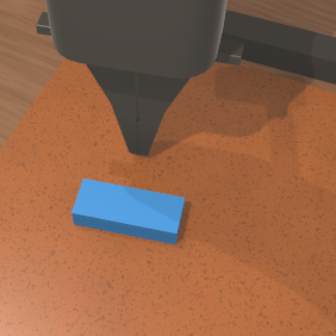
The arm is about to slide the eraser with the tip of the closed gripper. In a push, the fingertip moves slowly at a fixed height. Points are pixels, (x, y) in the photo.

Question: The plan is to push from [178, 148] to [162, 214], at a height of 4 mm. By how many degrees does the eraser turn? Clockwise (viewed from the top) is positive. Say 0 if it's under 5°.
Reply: 17
